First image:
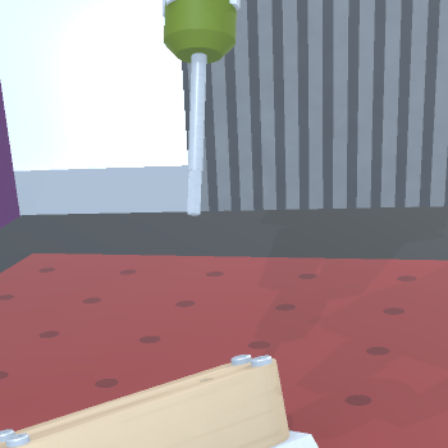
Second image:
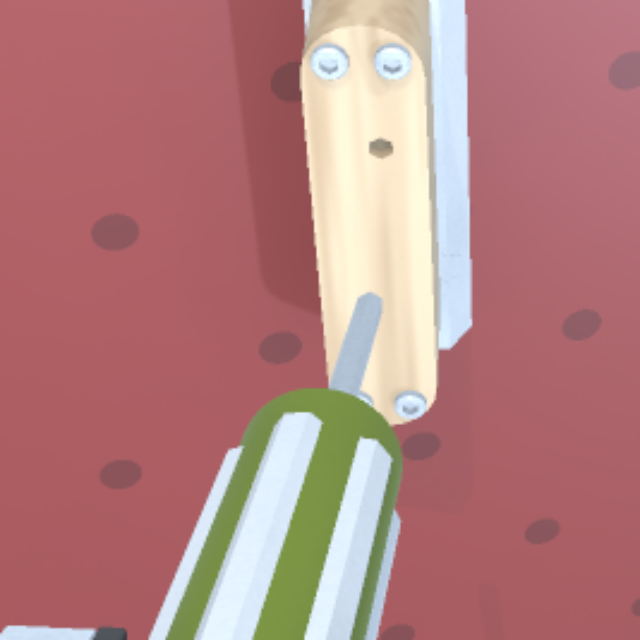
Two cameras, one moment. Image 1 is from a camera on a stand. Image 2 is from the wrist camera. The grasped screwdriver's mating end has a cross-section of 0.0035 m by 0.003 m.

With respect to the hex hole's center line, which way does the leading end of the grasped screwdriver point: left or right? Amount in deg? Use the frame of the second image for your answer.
5° right

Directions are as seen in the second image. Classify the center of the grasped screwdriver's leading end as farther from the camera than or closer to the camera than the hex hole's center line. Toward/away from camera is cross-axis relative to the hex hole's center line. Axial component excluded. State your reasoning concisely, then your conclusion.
The second image: leading end at (370,303), hex hole at (380,148)
The first image: leading end at (193,214), hex hole at (206,379)
Let g be the gap along the axis, d the offset away from the second image's camera, and s the offset to the right in the second image
s ≈ 0.5 mm
In the second image it looks 19.4 mm out along the axis: 0.6 g + 0.8 d = 19.4
In the first image it looks 38.7 mm out along the axis: 0.98 g - 0.08 d - 0.17 s = 38.7
Solving: g = 39.2 mm, d = -5.1 mm
So: Closer

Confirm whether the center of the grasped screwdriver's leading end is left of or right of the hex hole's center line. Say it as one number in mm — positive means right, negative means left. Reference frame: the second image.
0.5

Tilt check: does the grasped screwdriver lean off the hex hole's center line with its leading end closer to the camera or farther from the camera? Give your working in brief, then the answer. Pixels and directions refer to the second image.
If it were straight, the grasped screwdriver would be seen about 42° from end-on
It's seen about 25° from end-on
Its tail end leans 42 - 25 = 17° closer to the camera, so its leading end points farther from the camera
So: Farther

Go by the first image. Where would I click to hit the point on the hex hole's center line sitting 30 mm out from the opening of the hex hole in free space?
(181,257)

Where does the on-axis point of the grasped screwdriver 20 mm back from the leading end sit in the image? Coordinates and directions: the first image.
(196,128)

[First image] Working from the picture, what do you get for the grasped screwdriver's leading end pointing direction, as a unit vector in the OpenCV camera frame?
[-0.03, 1.00, 0.05]

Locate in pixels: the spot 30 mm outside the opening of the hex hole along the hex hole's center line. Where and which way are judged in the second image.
(368,284)

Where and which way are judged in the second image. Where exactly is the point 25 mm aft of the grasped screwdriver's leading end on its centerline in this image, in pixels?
(341,395)

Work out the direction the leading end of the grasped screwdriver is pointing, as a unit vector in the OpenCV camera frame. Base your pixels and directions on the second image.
[0.05, -0.35, 0.93]

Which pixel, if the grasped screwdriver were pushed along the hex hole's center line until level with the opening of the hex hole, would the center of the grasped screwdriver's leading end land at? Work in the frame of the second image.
(387,121)

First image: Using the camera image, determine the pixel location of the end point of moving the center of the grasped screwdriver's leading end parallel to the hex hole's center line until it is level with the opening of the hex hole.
(224,374)

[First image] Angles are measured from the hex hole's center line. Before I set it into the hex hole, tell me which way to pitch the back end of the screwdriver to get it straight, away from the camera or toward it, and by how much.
Toward the camera by 12°

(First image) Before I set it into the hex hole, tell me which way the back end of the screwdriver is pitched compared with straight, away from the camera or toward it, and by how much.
Away from the camera by 12°
